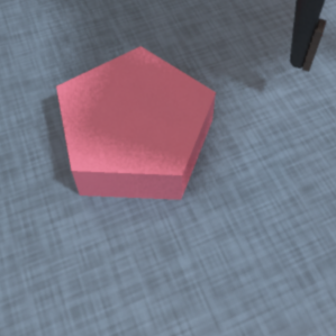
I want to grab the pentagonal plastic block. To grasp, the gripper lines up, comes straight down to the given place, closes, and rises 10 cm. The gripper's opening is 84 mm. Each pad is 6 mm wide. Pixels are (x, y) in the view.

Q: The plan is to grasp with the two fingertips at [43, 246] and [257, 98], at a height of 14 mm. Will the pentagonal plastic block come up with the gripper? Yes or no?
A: No
